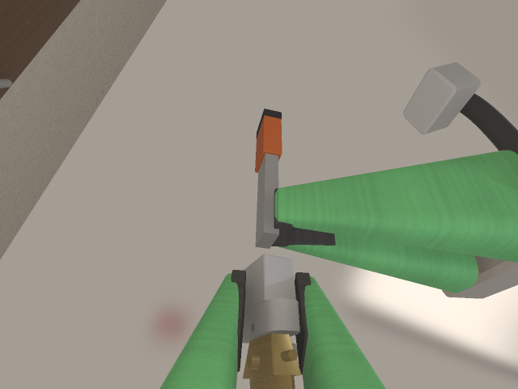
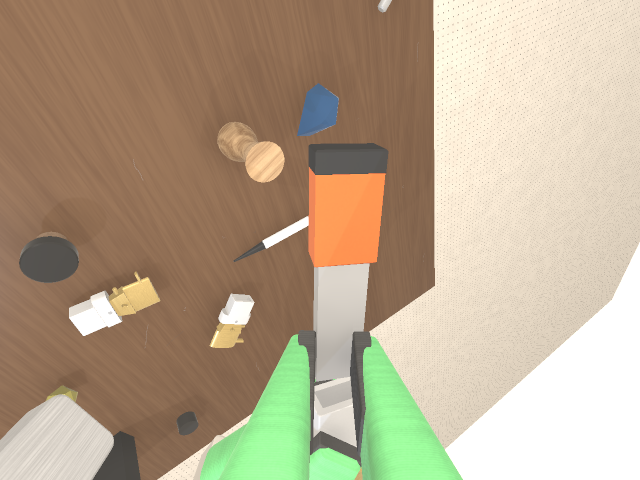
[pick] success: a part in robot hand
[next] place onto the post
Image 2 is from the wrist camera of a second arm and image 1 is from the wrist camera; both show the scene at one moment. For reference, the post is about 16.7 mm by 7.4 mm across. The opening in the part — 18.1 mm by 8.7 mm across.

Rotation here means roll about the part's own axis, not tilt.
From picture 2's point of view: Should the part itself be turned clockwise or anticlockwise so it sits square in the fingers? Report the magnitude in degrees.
25.3° clockwise
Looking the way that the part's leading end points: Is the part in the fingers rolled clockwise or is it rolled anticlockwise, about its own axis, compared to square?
clockwise
